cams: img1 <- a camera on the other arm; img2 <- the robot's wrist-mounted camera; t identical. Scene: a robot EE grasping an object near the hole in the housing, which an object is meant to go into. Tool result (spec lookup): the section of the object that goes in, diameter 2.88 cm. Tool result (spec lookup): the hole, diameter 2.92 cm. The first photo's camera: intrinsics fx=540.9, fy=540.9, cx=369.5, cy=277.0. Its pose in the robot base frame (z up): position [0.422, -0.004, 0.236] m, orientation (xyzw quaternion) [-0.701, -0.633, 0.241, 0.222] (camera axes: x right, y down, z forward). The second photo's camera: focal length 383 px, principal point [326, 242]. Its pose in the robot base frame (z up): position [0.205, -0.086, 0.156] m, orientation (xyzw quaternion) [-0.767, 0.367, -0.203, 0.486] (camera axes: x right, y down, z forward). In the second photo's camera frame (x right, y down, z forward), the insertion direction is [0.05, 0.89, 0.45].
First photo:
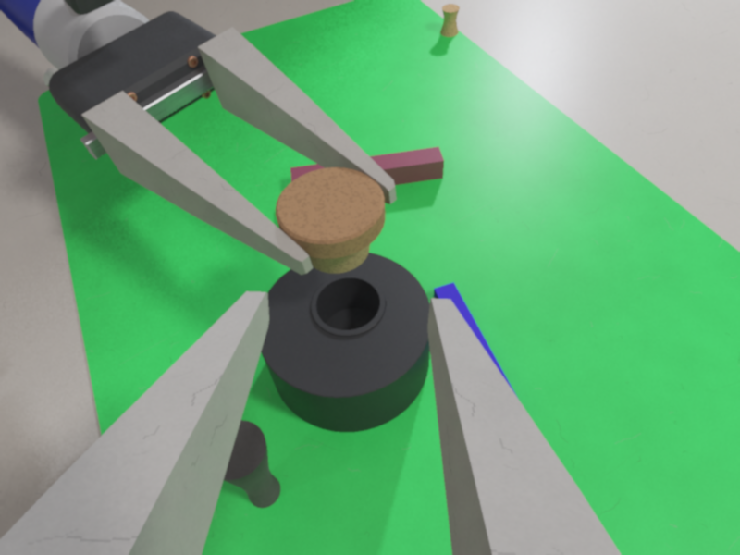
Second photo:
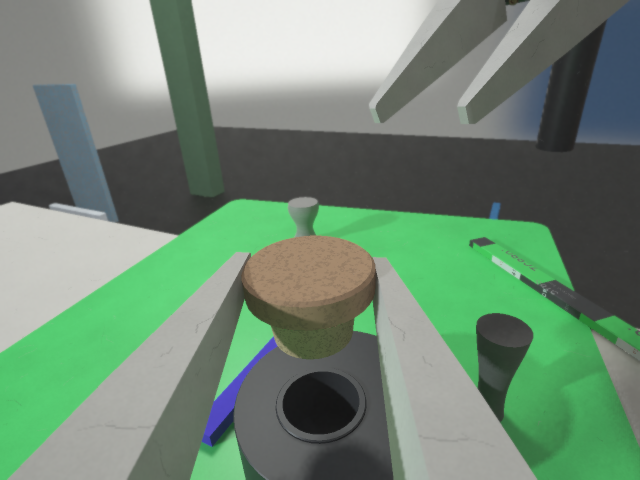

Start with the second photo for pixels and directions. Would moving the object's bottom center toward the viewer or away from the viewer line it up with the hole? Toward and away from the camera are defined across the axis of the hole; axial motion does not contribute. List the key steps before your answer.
The second photo: bottom at [313, 330], hole at [320, 400]
The first photo: bottom at [337, 248], hole at [348, 303]
Let g be the gap along the axis, d the offset away from the second photo's camera, and s the offset to the right in the second photo
s ≈ -0.8 mm
In the second photo it looks 21.5 mm out along the axis: 0.66 g + 0.75 d = 21.5
In the first photo it looks 22.4 mm out along the axis: 0.59 g - 0.61 d - 0.53 s = 22.4
Solving: g = 35.0 mm, d = -2.2 mm
So: Away
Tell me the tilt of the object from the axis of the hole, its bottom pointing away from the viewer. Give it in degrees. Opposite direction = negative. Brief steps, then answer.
If it were straight, the object would be seen about 51° from end-on
It's seen about 50° from end-on
Its top leans 51 - 50 = 1° toward the viewer, so its bottom points away from the viewer
So: 1
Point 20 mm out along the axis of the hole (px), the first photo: [343, 275]
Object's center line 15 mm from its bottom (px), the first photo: [332, 222]
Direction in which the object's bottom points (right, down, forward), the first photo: [0.07, 0.62, 0.78]
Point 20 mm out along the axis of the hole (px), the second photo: [317, 360]
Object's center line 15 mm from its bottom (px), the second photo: [310, 293]
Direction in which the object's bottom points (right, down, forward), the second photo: [0.05, 0.89, 0.46]
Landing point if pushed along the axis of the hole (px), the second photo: [319, 405]
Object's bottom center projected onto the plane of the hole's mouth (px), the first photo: [345, 299]
